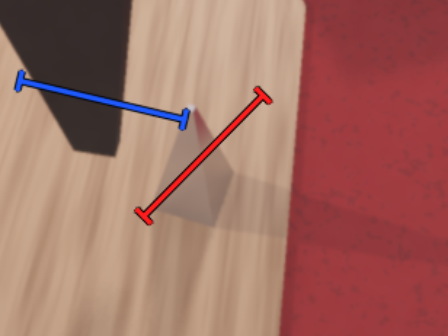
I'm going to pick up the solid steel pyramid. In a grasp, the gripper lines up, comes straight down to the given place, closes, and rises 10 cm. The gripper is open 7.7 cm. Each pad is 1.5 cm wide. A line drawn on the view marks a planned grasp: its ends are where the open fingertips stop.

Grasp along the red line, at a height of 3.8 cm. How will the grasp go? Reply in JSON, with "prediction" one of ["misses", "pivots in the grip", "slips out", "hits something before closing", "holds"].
{"prediction": "holds"}
